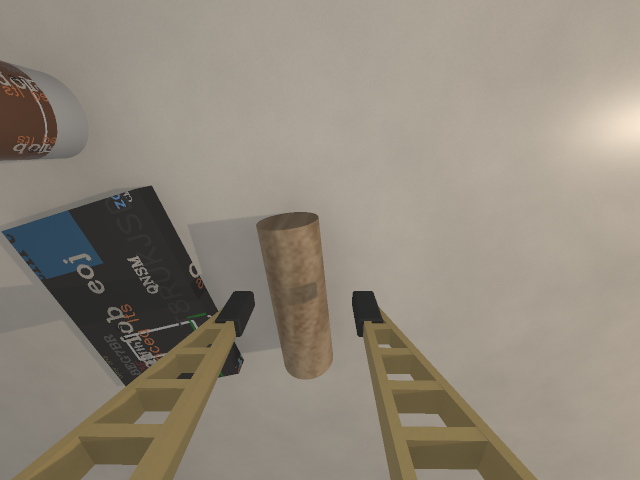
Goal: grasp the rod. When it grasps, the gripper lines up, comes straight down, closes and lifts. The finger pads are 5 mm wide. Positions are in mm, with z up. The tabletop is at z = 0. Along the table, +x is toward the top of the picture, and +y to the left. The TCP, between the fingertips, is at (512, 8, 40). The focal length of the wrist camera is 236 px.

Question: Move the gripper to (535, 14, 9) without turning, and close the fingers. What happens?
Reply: It's held firmly, and lifts cleanly.

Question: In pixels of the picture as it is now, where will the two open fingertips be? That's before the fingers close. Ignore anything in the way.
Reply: (255, 227) and (336, 226)

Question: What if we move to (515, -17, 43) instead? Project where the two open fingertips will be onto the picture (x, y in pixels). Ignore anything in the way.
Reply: (312, 296) and (414, 296)

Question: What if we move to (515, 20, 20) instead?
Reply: (242, 269) and (325, 269)

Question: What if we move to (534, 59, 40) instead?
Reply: (128, 251) and (231, 250)
